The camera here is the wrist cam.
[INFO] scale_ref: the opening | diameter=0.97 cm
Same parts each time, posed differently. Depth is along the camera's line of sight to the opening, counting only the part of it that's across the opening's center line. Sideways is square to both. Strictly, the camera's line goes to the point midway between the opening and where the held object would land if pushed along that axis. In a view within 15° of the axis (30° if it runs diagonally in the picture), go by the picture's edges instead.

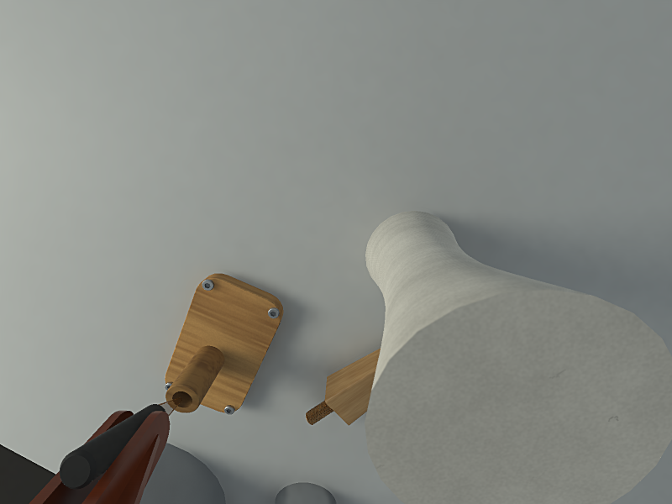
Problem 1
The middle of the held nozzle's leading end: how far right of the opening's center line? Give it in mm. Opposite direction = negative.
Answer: -0.8
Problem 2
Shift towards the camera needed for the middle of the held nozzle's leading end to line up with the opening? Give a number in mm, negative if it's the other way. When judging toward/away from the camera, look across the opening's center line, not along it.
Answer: -1.2
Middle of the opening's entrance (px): (182,399)
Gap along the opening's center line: 1.5 mm

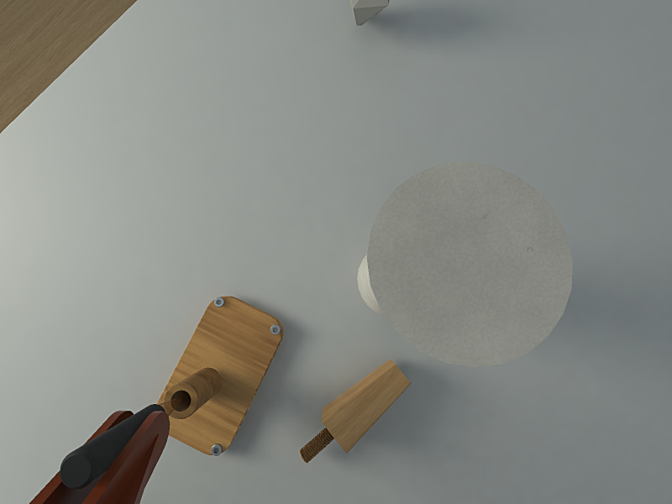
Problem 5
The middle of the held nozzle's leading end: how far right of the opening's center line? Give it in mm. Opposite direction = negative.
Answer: +0.4
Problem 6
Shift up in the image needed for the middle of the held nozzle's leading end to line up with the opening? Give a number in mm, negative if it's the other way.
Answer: -1.3
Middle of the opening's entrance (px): (180,400)
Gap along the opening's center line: 2.0 mm

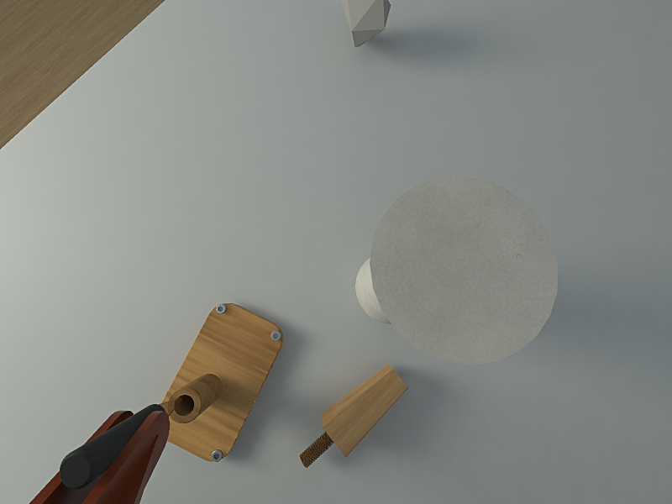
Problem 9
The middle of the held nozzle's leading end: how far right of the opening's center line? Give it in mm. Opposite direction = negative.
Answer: +0.3
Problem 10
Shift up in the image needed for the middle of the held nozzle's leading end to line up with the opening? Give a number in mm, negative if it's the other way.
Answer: -4.2
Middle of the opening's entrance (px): (184,405)
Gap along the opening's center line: 5.6 mm

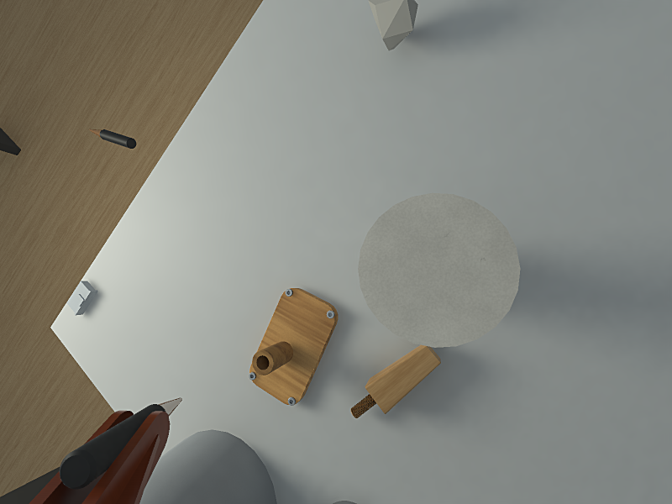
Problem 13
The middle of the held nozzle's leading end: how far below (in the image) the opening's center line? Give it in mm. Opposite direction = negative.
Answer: -2.1
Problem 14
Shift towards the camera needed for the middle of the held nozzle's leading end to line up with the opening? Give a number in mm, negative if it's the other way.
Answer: +3.7
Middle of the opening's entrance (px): (262,362)
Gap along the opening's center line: 69.7 mm

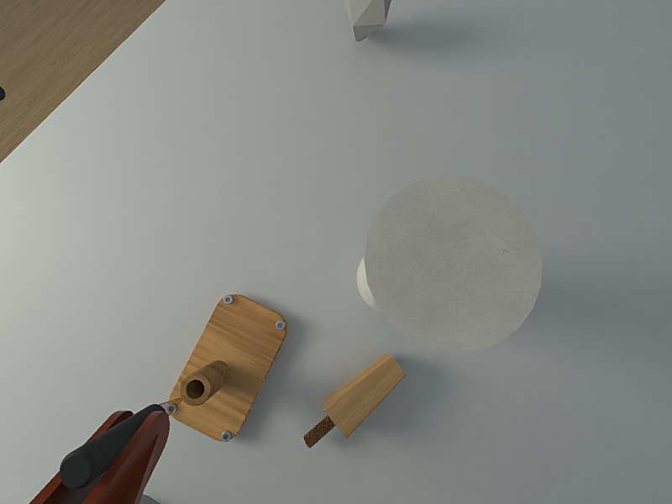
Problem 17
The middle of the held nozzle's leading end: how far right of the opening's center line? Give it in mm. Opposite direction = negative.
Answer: 0.0
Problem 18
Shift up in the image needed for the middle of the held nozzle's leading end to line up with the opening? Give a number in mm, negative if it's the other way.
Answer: 0.0
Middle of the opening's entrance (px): (195,389)
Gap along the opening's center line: 16.2 mm

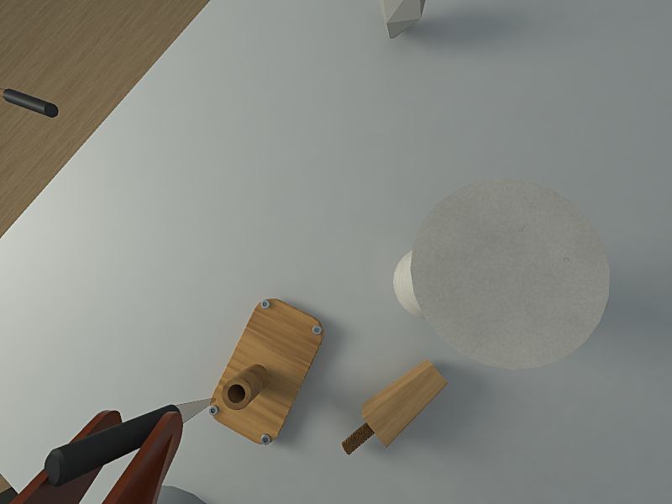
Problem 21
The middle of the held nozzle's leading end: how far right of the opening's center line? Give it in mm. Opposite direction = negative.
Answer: -1.9
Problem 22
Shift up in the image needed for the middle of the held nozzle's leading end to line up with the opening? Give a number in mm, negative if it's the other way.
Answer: -3.9
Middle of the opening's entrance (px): (236,393)
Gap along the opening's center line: 21.9 mm

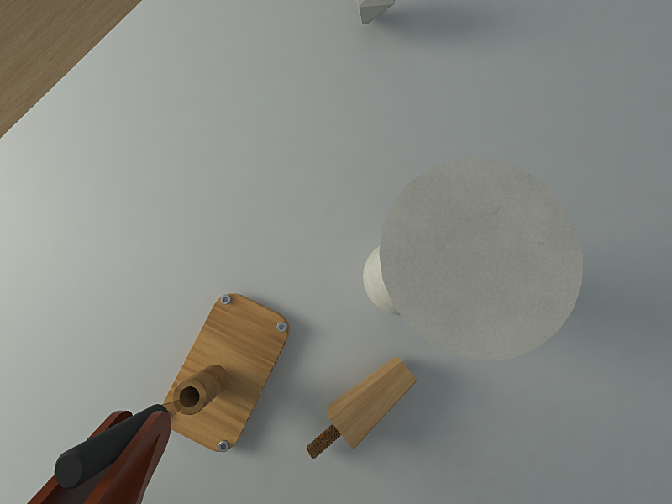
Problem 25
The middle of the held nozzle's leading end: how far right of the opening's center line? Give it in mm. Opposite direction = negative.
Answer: 0.0
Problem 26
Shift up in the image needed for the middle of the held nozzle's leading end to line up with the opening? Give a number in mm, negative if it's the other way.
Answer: +0.3
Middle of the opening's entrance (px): (189,397)
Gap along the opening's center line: 2.8 mm

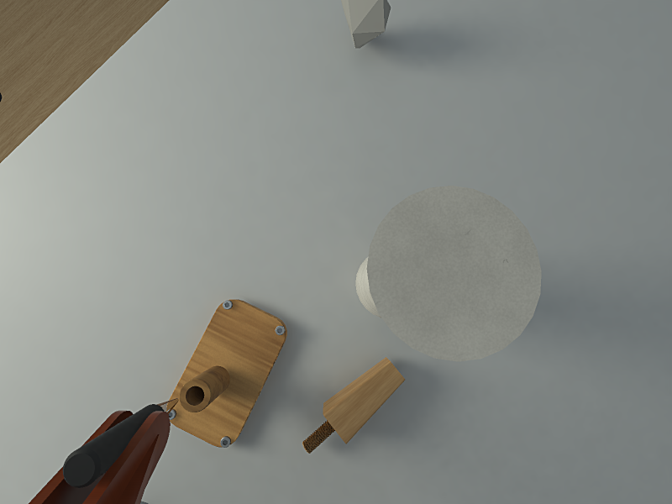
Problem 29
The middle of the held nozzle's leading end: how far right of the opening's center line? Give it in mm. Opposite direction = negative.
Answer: -1.9
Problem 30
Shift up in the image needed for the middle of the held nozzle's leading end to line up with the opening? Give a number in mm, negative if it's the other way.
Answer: -2.9
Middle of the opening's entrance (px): (195,395)
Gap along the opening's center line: 16.3 mm
